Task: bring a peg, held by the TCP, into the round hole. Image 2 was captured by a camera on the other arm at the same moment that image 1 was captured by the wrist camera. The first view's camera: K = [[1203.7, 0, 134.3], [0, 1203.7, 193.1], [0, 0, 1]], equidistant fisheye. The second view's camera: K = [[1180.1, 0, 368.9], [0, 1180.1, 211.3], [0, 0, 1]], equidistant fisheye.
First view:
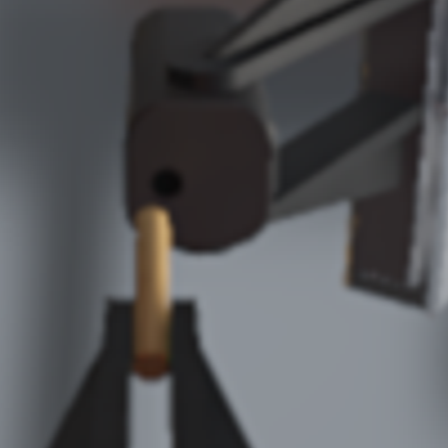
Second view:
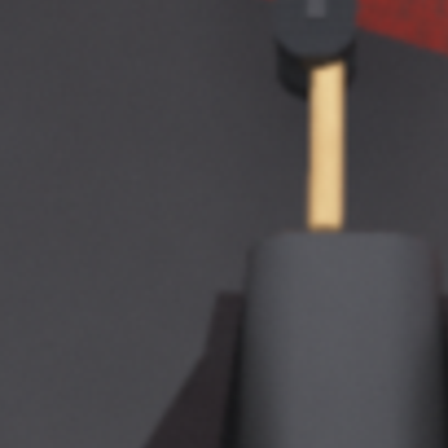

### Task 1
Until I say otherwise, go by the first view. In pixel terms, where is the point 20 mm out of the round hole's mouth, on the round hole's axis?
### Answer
(168, 234)

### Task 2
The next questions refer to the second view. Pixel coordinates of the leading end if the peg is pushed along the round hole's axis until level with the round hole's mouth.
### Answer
(324, 298)

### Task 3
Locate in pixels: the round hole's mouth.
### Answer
(334, 290)

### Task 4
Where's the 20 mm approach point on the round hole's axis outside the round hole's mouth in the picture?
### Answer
(336, 177)

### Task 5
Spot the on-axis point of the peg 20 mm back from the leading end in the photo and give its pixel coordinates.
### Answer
(327, 125)

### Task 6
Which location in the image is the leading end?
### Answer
(325, 230)

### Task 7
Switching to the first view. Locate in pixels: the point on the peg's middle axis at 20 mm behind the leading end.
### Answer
(151, 278)

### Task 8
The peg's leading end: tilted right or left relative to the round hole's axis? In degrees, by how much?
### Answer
0.2° left

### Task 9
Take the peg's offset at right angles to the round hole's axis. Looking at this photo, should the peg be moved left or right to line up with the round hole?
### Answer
It should be moved right.

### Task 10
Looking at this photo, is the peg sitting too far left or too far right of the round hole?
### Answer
It's sitting too far left.

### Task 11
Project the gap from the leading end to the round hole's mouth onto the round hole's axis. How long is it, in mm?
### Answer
11.9 mm

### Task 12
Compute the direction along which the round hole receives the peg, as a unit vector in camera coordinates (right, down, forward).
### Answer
[0.02, -0.40, 0.92]

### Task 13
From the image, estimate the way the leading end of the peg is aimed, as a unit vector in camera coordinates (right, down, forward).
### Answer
[0.01, -0.40, 0.92]

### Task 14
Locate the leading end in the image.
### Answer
(151, 221)

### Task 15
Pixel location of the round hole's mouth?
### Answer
(167, 183)

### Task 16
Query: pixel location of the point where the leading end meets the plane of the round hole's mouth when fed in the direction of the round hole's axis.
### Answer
(151, 192)
